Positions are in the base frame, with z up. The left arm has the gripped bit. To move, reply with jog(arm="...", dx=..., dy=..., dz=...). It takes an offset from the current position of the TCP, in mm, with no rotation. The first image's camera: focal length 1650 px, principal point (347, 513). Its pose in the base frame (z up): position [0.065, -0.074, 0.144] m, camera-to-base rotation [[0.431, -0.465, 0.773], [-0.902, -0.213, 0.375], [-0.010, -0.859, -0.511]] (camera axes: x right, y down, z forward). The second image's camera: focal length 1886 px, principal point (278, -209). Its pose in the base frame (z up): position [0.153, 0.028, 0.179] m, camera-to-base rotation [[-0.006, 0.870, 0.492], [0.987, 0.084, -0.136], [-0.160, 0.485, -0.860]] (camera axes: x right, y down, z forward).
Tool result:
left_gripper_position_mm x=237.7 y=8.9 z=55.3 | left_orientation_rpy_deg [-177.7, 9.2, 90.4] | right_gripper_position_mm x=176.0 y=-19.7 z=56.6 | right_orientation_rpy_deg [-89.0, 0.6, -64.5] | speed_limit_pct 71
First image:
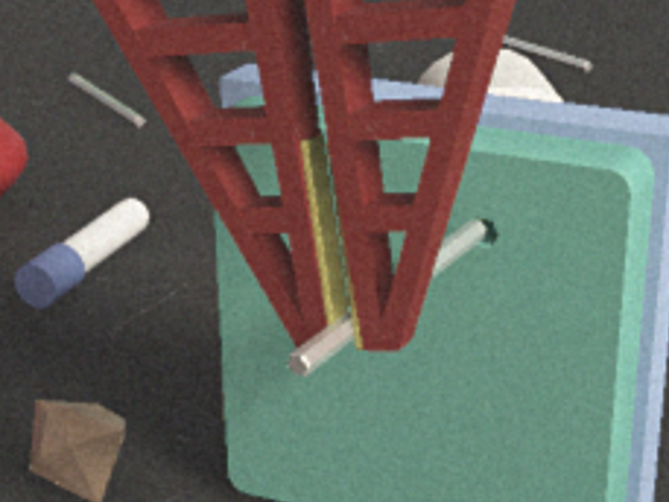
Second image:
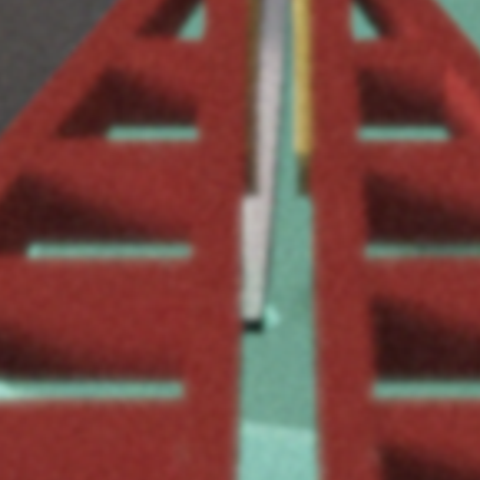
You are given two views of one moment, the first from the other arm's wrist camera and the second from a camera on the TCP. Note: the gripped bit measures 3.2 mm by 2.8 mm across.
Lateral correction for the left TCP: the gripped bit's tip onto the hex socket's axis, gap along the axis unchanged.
jog(arm="left", dx=0.0, dy=-0.1, dz=-1.4)
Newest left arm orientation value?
[-177.7, 9.2, 90.4]
